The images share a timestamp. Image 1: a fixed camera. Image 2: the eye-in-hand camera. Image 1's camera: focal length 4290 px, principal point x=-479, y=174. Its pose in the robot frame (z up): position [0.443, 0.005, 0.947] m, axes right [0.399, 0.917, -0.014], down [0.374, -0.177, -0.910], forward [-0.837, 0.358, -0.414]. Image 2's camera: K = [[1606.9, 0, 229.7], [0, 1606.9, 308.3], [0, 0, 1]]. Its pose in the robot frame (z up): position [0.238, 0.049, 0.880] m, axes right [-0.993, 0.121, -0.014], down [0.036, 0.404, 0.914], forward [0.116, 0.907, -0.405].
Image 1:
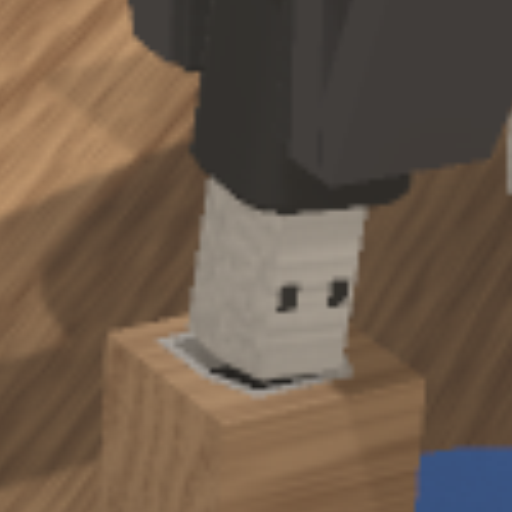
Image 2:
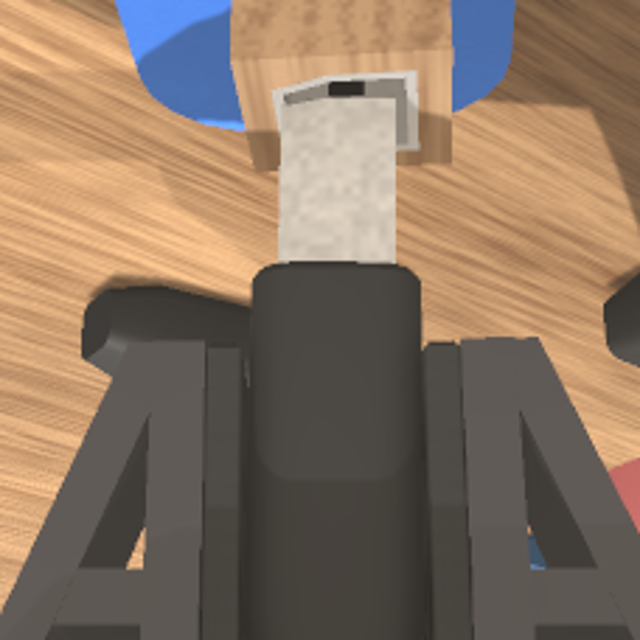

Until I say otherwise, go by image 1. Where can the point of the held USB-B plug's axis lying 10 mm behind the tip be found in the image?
x=293, y=206

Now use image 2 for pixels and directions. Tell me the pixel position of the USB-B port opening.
x=346, y=115

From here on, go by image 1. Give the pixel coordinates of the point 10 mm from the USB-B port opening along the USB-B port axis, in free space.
x=273, y=210

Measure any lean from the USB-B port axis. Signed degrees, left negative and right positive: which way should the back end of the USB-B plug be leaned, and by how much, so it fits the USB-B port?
-4°

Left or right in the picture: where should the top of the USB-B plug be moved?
Left

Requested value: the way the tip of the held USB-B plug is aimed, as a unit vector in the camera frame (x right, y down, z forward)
[-0.07, 0.91, 0.41]

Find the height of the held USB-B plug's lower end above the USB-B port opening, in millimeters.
0.5 mm

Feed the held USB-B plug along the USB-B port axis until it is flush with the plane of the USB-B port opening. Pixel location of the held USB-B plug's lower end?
x=270, y=359

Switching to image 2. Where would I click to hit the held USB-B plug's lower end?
x=337, y=122

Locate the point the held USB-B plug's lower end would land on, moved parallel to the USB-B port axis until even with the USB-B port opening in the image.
x=337, y=116

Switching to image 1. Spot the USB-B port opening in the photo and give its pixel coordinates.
x=264, y=355

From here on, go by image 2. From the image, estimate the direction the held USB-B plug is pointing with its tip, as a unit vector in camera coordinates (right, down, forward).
[0.03, -0.94, 0.33]

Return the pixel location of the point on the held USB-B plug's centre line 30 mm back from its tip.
x=333, y=574

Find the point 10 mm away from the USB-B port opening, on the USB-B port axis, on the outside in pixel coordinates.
x=349, y=250

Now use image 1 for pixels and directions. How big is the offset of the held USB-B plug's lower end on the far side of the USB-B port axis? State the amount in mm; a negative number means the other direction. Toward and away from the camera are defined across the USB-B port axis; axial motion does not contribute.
-0.5

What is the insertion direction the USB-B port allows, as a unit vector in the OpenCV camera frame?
[0.01, 0.91, 0.41]

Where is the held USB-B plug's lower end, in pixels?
x=271, y=352

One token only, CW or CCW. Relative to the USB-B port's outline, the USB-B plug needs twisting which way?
CCW

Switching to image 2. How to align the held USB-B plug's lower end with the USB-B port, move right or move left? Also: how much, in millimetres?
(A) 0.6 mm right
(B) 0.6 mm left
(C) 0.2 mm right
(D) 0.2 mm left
A
